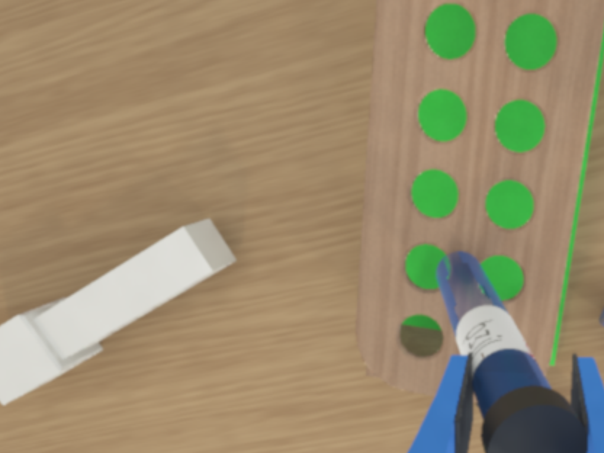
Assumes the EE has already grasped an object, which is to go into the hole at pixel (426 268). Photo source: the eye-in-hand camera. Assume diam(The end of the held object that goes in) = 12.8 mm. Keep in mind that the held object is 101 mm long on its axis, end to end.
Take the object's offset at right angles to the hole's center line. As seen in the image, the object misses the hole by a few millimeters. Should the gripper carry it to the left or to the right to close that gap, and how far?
To the left, 9 mm
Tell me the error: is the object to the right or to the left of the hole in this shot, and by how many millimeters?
To the right, 9 millimeters
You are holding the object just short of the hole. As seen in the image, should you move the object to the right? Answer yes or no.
No
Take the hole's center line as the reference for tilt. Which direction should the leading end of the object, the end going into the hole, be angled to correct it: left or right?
right
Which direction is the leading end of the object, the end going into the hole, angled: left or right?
left
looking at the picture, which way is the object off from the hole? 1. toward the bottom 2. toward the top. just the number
1
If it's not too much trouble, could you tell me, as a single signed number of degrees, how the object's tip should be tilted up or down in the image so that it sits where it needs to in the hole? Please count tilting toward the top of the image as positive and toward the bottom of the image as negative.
-2°
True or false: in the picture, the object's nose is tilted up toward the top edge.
True
